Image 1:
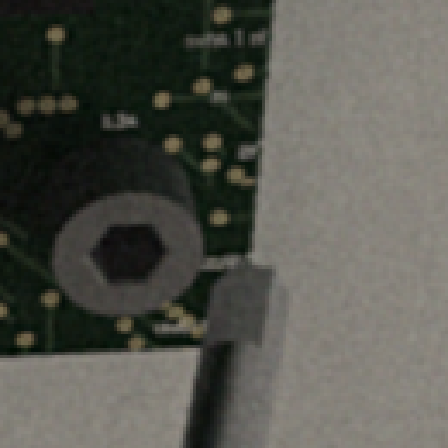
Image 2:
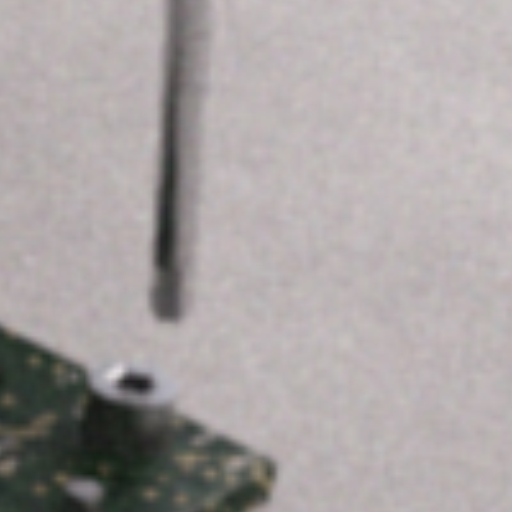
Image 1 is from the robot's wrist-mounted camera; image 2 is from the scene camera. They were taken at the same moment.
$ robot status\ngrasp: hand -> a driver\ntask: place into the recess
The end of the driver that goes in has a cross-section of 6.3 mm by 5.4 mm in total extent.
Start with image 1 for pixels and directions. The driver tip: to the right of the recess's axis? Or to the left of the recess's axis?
Right
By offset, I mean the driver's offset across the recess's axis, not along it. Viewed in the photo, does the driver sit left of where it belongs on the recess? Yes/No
No
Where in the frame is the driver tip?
(252, 288)
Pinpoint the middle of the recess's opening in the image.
(128, 255)
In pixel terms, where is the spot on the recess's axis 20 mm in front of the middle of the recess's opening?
(163, 411)
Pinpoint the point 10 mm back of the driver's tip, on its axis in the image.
(237, 371)
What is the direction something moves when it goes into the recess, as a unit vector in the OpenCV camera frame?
[-0.06, -0.60, 0.80]
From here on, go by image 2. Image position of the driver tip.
(170, 312)
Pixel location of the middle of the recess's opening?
(133, 381)
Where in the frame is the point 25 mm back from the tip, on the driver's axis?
(179, 172)
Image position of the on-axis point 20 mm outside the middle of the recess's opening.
(157, 251)
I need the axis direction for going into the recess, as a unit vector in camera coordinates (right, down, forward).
[-0.13, 0.90, 0.41]
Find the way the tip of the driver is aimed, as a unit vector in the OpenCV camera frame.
[0.01, 0.77, 0.64]
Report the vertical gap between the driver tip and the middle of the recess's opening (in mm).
7.4
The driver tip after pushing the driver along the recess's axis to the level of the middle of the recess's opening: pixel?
(162, 358)
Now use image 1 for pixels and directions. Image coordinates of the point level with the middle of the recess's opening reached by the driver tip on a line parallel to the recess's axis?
(236, 235)
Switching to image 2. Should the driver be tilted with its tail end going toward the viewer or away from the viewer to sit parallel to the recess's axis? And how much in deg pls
16 deg away
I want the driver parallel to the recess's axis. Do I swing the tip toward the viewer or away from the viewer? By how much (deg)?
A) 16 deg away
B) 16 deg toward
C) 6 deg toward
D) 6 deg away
B
